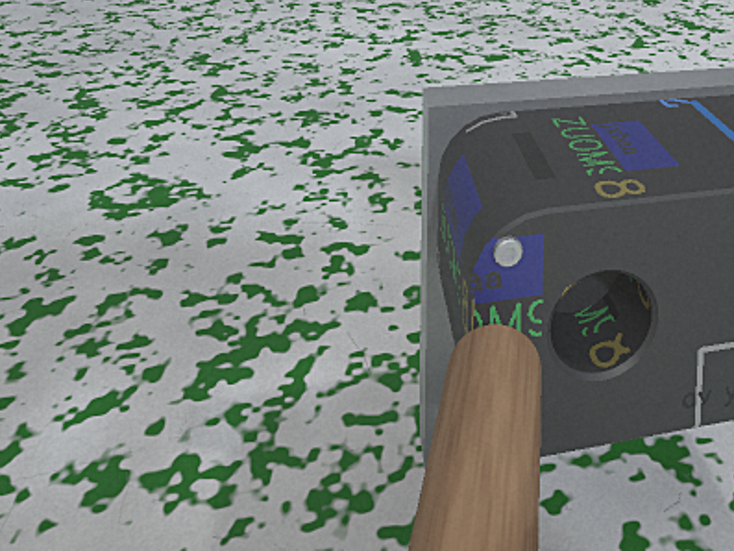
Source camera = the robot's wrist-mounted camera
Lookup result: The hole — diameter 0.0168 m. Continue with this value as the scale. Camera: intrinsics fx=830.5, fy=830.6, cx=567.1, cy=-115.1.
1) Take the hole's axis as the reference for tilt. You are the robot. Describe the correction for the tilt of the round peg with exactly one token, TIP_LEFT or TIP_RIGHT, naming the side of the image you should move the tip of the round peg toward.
TIP_LEFT
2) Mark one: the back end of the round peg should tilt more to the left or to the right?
right
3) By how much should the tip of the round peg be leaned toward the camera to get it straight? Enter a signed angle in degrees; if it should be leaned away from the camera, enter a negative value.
11°
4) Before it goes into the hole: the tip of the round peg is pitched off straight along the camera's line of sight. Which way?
Away from the lens
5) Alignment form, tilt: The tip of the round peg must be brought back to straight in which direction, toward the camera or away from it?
The tip must be brought back 11° toward the camera.
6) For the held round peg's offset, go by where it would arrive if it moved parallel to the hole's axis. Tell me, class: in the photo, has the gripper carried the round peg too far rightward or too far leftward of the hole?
It has carried it too far leftward.
